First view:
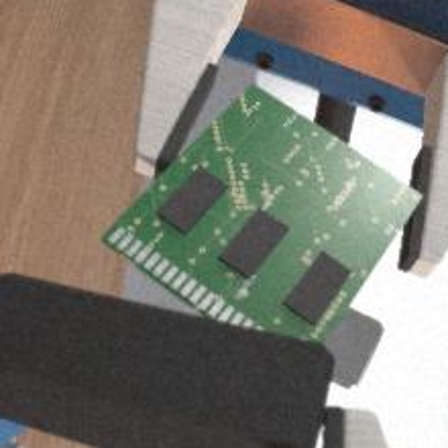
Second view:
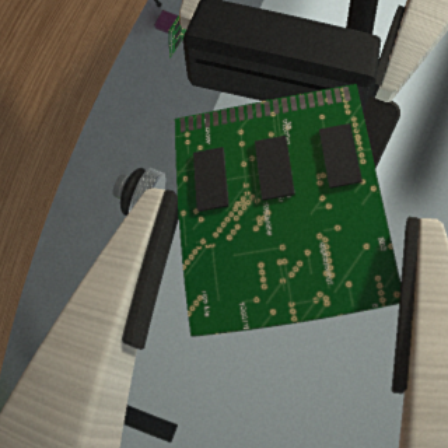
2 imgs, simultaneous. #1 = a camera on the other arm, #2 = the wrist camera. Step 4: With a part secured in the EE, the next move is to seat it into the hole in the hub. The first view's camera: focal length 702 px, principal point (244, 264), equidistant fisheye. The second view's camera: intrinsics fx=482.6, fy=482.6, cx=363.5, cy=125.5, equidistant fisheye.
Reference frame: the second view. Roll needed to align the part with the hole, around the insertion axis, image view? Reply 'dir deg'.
cw 14.1

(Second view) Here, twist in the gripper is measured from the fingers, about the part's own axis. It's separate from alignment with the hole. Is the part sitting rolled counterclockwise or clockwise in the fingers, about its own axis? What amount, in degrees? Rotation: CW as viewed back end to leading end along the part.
Clockwise, 0.8°

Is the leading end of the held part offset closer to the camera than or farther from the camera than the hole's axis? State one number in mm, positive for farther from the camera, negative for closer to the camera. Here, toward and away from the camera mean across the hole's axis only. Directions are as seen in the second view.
-8.5

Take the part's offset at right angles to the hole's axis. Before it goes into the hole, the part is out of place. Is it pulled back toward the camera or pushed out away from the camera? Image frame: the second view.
Pulled back

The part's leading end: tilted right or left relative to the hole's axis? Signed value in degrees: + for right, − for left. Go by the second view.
-18.9

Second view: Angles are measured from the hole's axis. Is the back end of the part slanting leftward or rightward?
It slants rightward.
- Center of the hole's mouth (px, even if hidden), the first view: (167, 350)
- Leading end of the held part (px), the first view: (196, 309)
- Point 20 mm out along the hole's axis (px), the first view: (205, 248)
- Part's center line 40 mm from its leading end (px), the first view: (315, 165)
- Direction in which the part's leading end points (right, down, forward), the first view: [-0.56, 0.69, -0.46]
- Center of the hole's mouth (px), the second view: (274, 77)
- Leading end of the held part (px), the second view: (264, 102)
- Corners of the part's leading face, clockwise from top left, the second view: (175, 117), (355, 83), (355, 87), (177, 121)
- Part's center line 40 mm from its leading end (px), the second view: (288, 279)
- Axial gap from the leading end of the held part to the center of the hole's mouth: 13.1 mm
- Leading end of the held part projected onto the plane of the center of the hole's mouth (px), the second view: (276, 57)
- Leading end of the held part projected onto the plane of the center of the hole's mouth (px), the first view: (172, 375)
